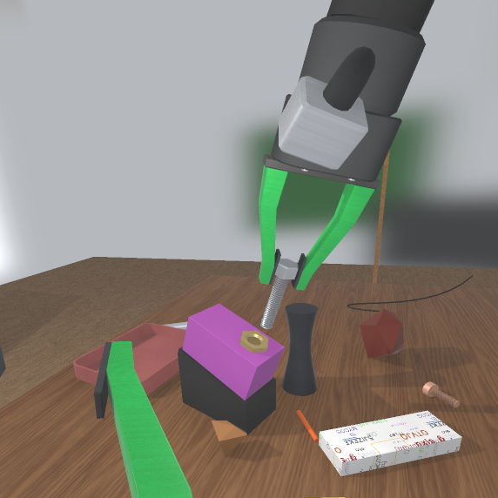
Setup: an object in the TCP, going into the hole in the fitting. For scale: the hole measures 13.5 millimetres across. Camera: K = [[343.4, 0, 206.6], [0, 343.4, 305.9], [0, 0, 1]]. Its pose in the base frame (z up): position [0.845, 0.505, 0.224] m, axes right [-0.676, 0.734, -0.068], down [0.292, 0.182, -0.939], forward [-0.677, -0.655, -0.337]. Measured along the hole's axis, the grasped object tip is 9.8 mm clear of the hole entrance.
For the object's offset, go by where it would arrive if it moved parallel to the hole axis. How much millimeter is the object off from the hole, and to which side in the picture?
5.9 mm to the right

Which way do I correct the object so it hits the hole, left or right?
left

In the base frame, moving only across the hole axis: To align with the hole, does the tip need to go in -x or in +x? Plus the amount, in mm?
+x, 14.9 mm

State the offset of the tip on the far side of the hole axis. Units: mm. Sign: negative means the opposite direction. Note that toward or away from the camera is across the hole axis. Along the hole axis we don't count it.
+13.7

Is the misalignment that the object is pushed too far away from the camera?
Yes

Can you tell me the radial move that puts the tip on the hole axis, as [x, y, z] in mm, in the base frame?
[14.9, 0.4, -0.2]

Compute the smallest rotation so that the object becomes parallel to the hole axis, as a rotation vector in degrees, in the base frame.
[0, 0, 0]

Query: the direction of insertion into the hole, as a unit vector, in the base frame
[0.00, -0.34, -0.94]
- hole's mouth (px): (254, 339)
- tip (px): (266, 325)
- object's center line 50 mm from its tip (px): (281, 281)
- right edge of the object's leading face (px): (271, 327)
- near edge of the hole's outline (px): (253, 343)
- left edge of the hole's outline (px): (248, 336)
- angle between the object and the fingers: 0.0°
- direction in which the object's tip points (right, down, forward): [-0.18, 0.82, 0.54]
